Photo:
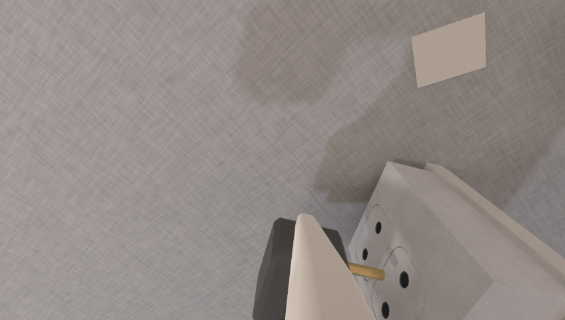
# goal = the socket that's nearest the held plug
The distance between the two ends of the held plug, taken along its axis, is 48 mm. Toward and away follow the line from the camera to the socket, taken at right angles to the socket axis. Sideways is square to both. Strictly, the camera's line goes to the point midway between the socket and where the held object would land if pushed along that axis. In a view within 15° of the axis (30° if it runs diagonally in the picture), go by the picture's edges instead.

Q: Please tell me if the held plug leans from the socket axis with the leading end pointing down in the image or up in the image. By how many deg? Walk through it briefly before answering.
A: Leading end at (374, 291)
30 mm back along its center line: (305, 276)
If it were straight, that would be at (305, 276)
The difference has a component of 0.1 px down in the image
At about 2.63 px/mm, that's 0.1 / 2.63 = 0.0 mm
Its tail end leans asin(0.0 / 30) = 0° that way
Final answer: 0 deg
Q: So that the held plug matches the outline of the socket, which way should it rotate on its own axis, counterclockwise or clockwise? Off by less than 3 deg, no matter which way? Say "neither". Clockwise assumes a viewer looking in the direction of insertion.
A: neither
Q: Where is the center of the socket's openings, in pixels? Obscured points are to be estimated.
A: (394, 295)
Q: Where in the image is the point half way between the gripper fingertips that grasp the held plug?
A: (290, 261)
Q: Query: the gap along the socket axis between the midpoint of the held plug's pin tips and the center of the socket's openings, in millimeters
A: 9.2 mm
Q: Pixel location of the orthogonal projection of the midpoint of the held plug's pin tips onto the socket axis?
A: (373, 291)
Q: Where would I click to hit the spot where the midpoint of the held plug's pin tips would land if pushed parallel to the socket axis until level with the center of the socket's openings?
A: (394, 295)
